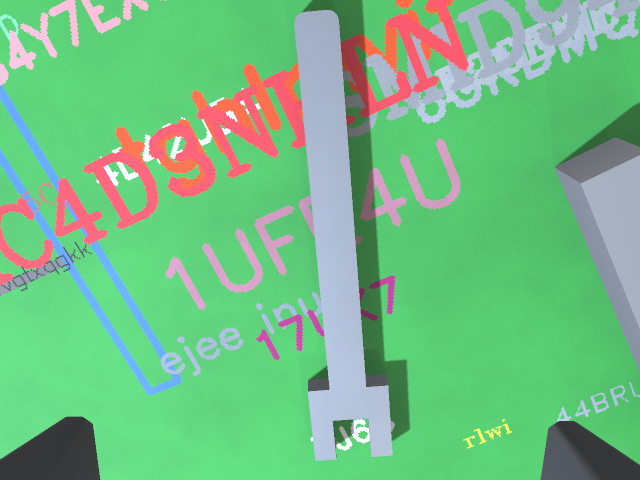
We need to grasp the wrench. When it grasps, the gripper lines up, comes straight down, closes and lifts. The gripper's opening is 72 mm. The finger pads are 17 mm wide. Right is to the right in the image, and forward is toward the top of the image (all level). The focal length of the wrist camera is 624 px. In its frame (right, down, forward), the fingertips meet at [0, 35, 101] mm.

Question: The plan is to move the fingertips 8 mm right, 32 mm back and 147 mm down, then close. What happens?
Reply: It's held firmly, and lifts cleanly.

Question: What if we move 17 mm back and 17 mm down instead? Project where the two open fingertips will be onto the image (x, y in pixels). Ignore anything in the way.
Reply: [136, 471] and [504, 475]

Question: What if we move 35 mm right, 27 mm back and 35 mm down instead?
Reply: [315, 453] and [631, 456]
